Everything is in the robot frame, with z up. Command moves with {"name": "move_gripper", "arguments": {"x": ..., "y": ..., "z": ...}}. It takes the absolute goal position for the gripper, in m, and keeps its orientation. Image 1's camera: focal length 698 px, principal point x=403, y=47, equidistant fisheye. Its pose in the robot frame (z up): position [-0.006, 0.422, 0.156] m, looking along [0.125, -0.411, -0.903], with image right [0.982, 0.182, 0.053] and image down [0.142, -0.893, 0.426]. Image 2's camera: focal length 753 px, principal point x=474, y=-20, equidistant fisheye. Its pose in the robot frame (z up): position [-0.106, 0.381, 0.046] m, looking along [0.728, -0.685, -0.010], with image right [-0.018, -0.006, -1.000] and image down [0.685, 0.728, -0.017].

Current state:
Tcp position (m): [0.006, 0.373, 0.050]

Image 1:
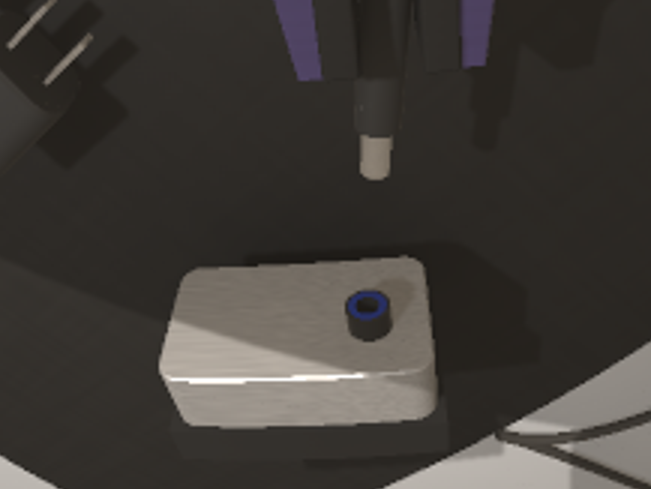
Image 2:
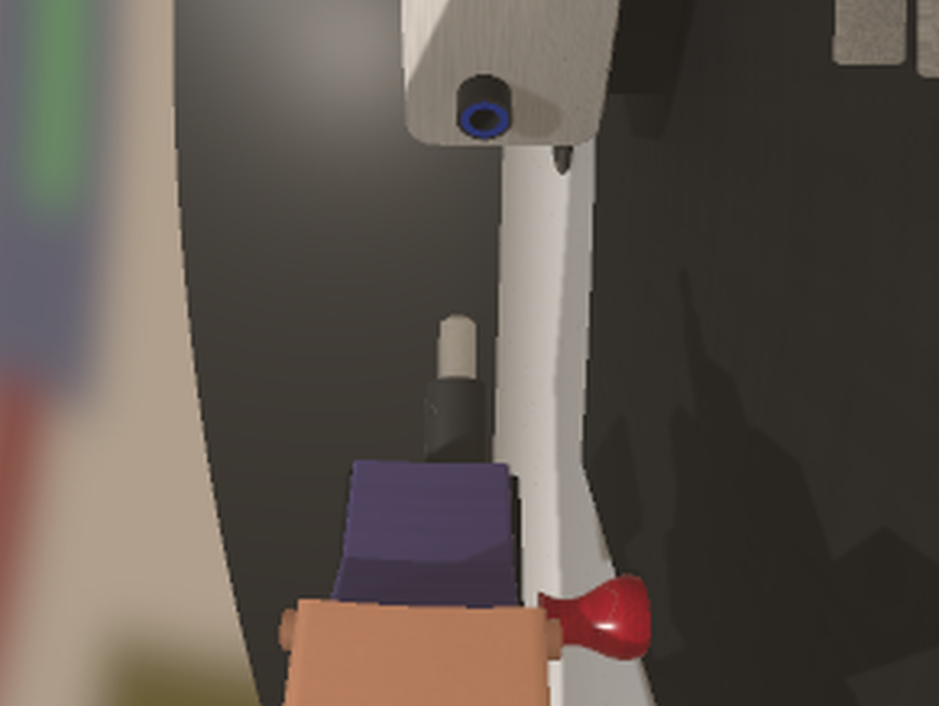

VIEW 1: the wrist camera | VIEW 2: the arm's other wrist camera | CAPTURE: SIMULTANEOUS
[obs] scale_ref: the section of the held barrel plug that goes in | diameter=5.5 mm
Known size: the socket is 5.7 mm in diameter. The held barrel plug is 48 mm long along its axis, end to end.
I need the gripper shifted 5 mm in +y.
{"name": "move_gripper", "arguments": {"x": 0.006, "y": 0.378, "z": 0.050}}
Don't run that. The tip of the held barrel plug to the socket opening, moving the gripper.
{"name": "move_gripper", "arguments": {"x": 0.011, "y": 0.332, "z": 0.046}}
